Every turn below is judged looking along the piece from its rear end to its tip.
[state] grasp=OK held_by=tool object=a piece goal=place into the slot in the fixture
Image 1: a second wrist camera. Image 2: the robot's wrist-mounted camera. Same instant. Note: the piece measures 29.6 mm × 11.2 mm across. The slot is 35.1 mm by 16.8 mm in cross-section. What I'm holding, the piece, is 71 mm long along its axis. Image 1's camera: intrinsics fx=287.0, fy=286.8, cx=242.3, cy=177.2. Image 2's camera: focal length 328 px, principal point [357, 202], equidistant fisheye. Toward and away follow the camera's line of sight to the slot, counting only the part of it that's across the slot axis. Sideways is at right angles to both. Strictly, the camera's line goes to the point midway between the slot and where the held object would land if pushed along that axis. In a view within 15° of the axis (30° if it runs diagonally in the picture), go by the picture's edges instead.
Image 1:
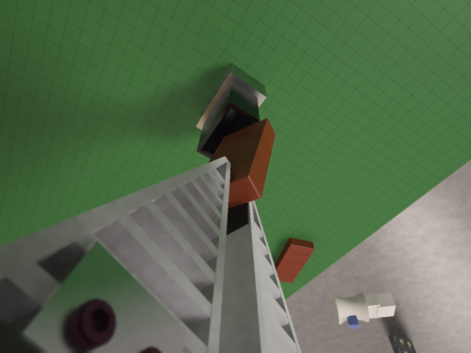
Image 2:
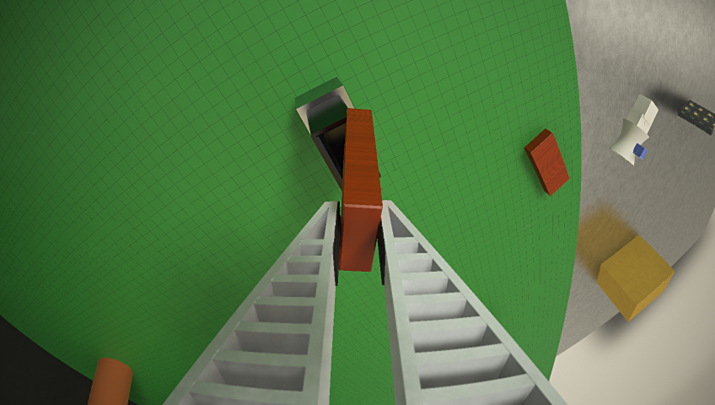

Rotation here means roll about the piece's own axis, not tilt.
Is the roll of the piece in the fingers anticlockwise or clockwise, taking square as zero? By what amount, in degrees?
Clockwise, 6°

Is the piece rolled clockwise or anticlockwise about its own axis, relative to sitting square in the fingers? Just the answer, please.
Clockwise
